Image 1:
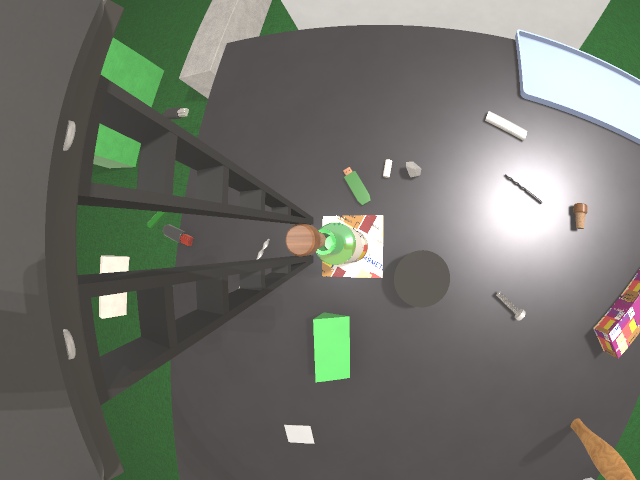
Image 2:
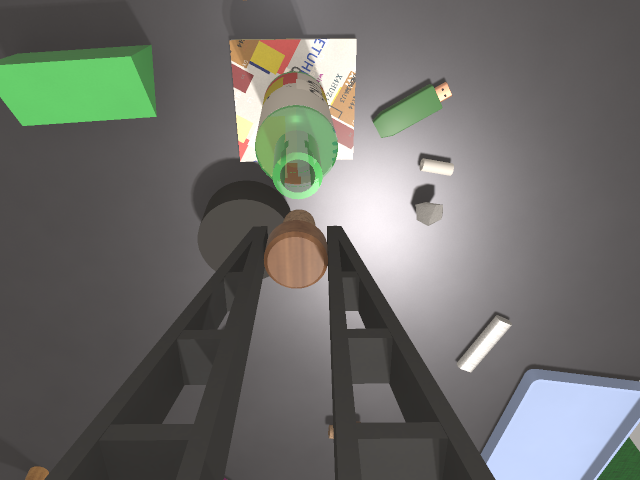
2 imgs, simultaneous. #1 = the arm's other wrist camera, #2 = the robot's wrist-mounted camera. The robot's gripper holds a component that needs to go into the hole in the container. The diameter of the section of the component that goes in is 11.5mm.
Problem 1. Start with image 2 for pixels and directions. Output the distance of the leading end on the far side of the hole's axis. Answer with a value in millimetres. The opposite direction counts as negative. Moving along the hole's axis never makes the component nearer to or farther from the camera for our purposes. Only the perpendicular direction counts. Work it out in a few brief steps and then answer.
Image 2: leading end at (299, 223), hole at (297, 176)
Image 1: leading end at (318, 240), hole at (323, 241)
Let g be the gap along the axis, d the offset away from image 2's camera, and s the offset to the right in image 2
s ≈ 0.0 mm
In image 2 it looks 13.8 mm out along the axis: 0.37 g + 0.93 d = 13.8
In image 1 it looks 3.2 mm out along the axis: 0.29 g - 0.95 d + 0.14 s = 3.2
Solving: g = 25.9 mm, d = 4.5 mm
Final answer: 4.5
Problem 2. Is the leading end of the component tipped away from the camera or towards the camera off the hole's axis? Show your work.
Leading end at (299, 223)
20 mm back along its center line: (296, 254)
If it were straight, that would be at (300, 259)
The difference has a component of 5.2 px towards the camera
At about 3.33 px/mm, that's 5.2 / 3.33 = 1.6 mm
Its back end leans asin(1.6 / 20) = 5° that way, so its leading end points away from the camera
Final answer: Away
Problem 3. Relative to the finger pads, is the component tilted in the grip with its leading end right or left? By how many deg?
0°
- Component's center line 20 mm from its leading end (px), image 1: (303, 240)
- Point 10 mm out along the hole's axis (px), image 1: (318, 241)
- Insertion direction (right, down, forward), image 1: [0.30, 0.05, 0.95]
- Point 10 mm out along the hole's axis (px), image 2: (298, 188)
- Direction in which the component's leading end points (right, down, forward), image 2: [0.00, -0.42, 0.91]
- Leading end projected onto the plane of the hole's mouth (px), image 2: (298, 188)
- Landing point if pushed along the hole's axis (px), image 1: (330, 241)
